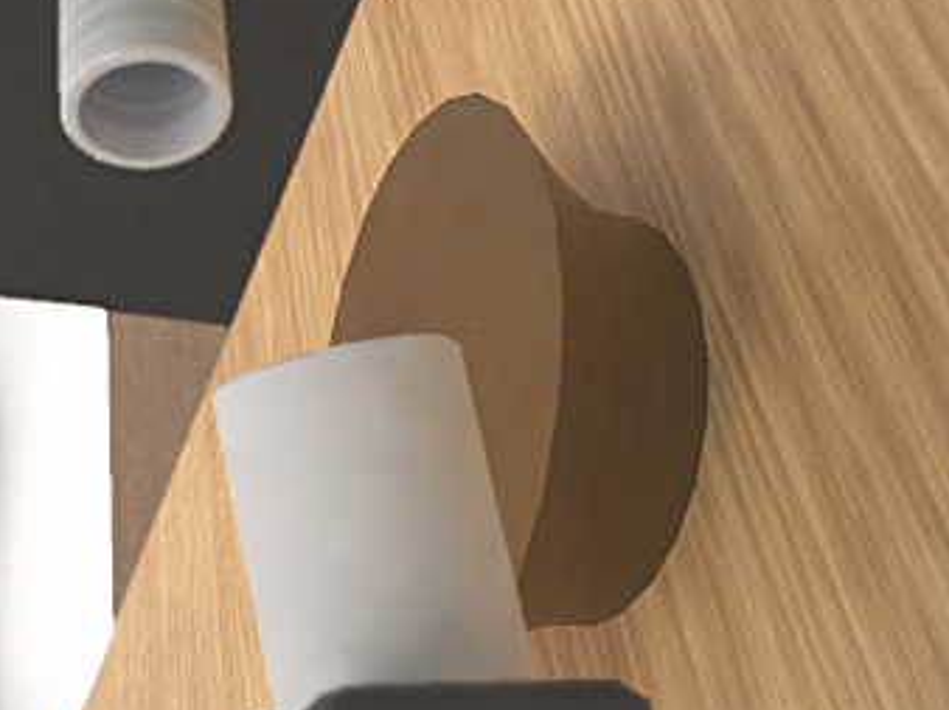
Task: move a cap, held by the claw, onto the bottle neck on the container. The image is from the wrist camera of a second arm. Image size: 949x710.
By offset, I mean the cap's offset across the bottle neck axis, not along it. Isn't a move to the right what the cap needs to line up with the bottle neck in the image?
No

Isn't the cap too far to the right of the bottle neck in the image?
Yes

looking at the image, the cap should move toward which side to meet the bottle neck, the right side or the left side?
the left side

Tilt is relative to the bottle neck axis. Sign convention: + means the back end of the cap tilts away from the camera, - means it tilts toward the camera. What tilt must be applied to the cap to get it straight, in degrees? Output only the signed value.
-22.5

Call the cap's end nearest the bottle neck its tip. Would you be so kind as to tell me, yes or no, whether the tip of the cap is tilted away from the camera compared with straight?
No

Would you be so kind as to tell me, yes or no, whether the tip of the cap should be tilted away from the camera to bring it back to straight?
Yes

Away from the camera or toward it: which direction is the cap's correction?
Toward the camera.

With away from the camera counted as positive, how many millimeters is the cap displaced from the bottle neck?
2.1 mm

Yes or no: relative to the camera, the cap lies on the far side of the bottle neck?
Yes

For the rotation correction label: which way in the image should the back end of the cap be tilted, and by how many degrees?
Left, 6.4°

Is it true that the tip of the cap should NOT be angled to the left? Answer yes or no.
yes

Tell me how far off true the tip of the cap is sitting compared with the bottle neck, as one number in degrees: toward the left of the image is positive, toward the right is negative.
6.4°
